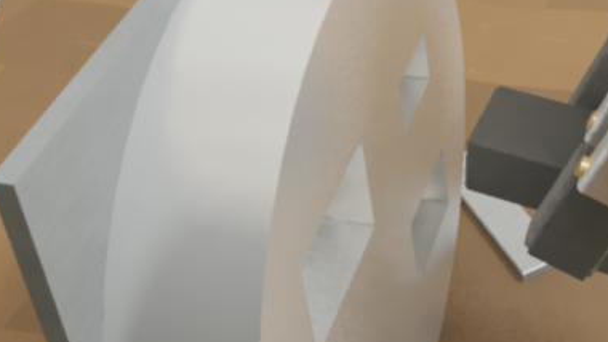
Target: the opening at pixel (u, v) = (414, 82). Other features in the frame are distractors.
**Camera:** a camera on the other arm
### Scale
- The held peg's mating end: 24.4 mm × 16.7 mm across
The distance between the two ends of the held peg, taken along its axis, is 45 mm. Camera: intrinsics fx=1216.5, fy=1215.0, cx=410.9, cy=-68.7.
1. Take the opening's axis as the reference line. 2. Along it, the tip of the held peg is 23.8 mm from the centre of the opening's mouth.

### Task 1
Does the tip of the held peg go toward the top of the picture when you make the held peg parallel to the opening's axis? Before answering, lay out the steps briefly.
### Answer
Tip at [480, 135]
20 mm back along its center line: [554, 156]
If it were straight, that would be at [556, 144]
The difference has a component of 12.3 px toward the bottom of the picture
At about 3.97 px/mm, that's 12.3 / 3.97 = 3.1 mm
Its back end leans asin(3.1 / 20) = 9° that way, so its tip points toward the top of the picture
Answer: No
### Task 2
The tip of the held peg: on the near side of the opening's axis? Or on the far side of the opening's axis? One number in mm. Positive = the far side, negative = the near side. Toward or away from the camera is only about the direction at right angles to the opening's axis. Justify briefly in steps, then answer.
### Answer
Tip at [480, 135], opening at [414, 82]
Gap along the axis ≈ 23.8 mm
Pushed straight in, it lands at [393, 125]
Its miss has a component of 16.8 px to the near side
Scale that way ≈ 1.05 px/mm
Offset = 16.8 / 1.05 = 16.0 mm
Answer: -16.0
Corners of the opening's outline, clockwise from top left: [424, 32], [429, 79], [405, 134], [398, 85]
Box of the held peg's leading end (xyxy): [464, 88, 495, 184]
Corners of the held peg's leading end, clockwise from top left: [495, 88], [492, 130], [464, 184], [466, 141]
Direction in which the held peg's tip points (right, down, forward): [-0.93, -0.22, 0.31]
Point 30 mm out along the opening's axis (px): [520, 93]
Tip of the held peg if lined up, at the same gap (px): [497, 91]
